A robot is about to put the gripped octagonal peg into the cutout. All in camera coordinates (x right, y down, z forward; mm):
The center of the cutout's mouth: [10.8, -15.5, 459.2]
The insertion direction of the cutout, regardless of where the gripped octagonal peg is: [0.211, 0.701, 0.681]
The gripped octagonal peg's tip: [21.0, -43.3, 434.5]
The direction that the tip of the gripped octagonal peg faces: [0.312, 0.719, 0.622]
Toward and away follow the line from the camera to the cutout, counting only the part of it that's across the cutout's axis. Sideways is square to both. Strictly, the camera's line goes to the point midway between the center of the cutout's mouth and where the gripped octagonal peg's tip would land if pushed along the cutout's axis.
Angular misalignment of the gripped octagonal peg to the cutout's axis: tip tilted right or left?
Right
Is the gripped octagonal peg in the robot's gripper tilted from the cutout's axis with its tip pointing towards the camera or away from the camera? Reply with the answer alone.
Towards
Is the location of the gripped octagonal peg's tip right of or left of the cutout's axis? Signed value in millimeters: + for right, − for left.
17.8
